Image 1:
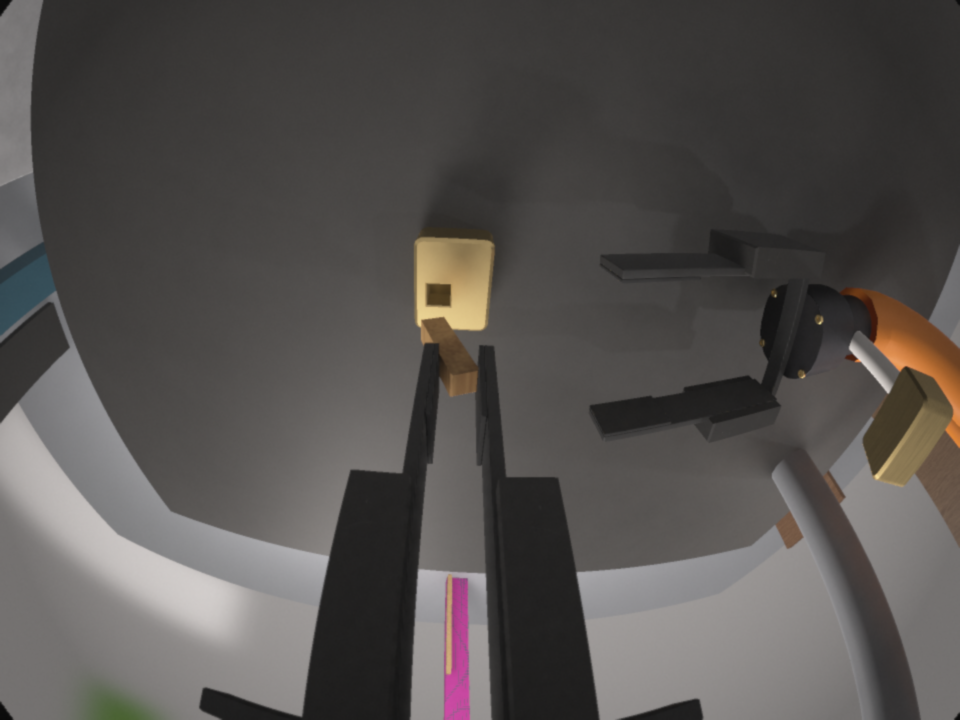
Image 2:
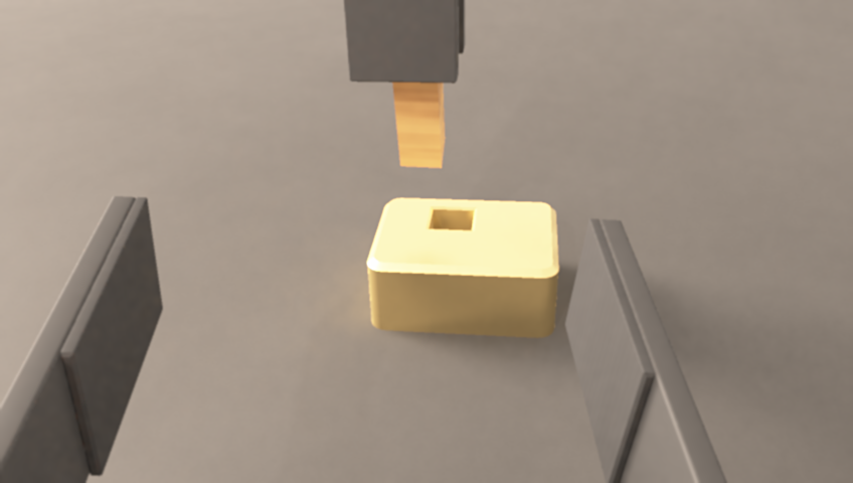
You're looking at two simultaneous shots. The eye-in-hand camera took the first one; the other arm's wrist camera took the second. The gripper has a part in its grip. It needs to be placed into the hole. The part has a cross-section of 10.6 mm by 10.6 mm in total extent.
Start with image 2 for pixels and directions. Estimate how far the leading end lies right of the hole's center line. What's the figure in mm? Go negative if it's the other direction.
-7

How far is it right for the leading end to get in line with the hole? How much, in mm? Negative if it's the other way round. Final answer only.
7

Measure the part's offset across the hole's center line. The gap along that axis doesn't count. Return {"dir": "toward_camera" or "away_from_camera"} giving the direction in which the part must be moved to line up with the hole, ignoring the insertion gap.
{"dir": "toward_camera"}

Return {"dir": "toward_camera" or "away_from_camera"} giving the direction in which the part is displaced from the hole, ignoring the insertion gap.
{"dir": "away_from_camera"}

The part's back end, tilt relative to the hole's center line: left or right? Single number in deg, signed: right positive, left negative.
-1

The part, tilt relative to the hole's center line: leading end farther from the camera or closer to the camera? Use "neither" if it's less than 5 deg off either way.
Farther

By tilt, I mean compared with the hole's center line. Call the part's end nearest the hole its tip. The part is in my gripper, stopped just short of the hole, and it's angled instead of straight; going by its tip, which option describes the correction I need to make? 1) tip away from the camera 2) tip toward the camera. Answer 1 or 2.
2

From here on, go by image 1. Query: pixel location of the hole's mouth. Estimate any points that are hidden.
(438, 295)

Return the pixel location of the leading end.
(432, 327)

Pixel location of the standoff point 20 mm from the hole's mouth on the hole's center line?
(435, 315)

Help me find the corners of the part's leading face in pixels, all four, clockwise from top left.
(421, 320), (442, 317), (441, 335), (422, 338)

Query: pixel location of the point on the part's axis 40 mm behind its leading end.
(462, 380)

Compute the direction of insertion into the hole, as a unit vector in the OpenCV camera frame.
[-0.03, -0.58, 0.82]

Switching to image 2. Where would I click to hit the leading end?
(423, 153)

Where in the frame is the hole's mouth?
(451, 218)

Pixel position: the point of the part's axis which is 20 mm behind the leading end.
(419, 96)

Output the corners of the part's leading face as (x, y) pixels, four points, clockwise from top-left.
(407, 140), (442, 141), (439, 167), (403, 166)

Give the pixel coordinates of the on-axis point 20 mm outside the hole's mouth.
(451, 151)

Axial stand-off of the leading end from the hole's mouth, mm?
18 mm

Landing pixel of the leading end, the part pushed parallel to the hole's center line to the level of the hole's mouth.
(424, 214)

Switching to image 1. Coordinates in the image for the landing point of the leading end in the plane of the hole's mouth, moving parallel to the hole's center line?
(435, 309)
